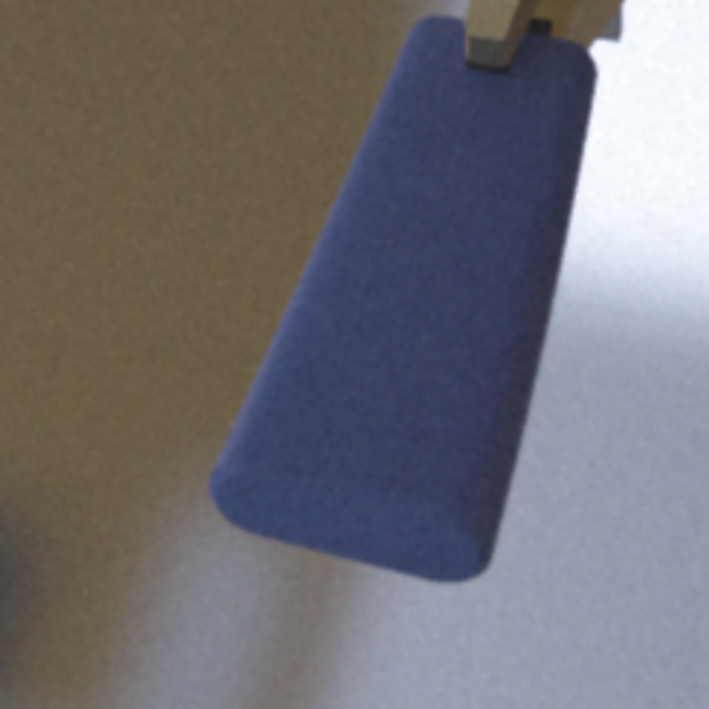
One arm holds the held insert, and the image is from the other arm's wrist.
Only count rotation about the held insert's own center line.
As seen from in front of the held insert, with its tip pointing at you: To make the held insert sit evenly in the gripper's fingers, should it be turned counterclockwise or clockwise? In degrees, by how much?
6 degrees counterclockwise
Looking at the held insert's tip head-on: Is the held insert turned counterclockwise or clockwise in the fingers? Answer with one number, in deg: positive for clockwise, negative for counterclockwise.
6
